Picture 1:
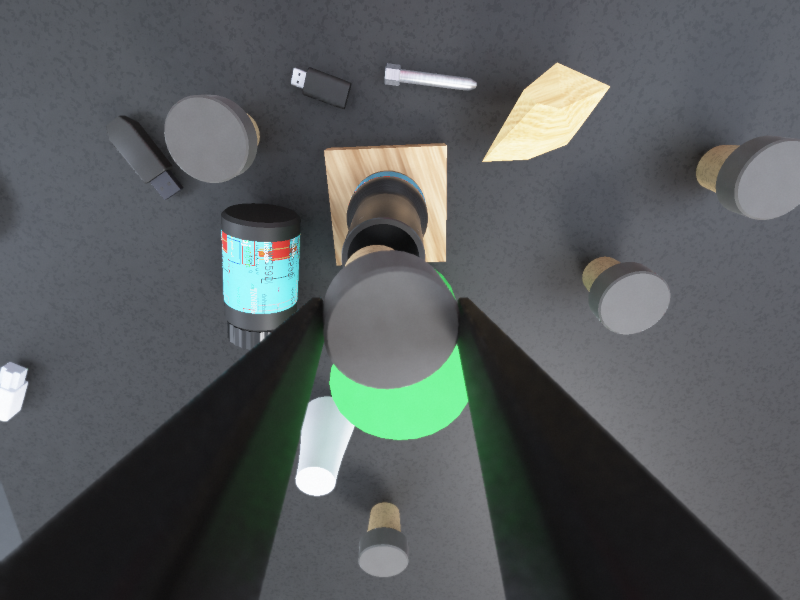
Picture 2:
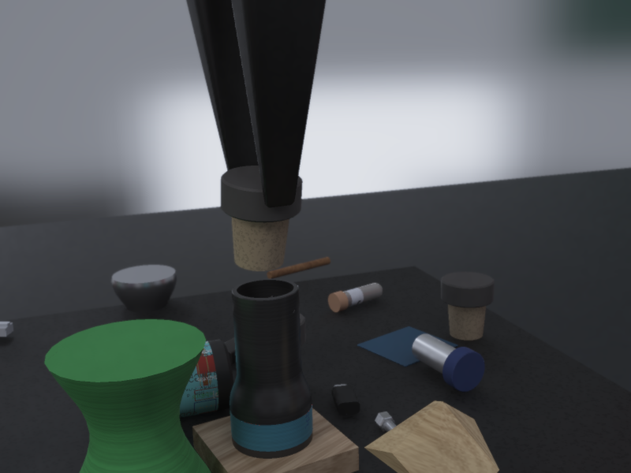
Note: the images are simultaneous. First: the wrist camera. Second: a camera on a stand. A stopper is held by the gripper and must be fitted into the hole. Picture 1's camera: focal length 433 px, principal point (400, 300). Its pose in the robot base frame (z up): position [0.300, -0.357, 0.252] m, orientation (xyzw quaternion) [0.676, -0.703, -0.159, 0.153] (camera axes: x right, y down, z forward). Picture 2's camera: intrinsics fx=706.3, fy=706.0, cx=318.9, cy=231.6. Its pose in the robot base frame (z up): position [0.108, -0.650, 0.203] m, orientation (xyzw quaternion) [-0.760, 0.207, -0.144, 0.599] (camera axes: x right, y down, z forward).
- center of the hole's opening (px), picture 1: (383, 259)
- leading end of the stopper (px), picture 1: (375, 276)
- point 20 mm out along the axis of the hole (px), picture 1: (381, 279)
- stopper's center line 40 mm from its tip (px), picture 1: (392, 328)
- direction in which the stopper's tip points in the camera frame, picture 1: [-0.17, -0.41, 0.90]
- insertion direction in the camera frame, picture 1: [0.00, -0.43, 0.90]
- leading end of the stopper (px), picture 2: (259, 260)
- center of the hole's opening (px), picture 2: (265, 288)
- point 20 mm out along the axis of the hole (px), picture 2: (263, 249)
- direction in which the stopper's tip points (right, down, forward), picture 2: [-0.06, 0.92, 0.38]
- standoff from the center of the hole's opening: 14.0 mm
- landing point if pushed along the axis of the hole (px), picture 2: (260, 287)
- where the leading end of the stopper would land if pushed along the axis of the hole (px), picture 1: (377, 263)
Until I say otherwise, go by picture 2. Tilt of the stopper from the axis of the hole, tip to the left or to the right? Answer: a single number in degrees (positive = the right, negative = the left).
-4
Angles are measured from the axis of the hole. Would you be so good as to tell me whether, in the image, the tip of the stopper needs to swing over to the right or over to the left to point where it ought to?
It needs to swing 4° over to the right.
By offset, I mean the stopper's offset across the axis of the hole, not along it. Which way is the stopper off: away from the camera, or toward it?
away
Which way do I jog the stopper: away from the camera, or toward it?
toward
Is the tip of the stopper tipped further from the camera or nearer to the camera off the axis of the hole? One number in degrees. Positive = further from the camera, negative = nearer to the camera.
9
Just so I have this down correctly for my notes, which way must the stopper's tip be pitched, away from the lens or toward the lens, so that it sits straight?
Toward
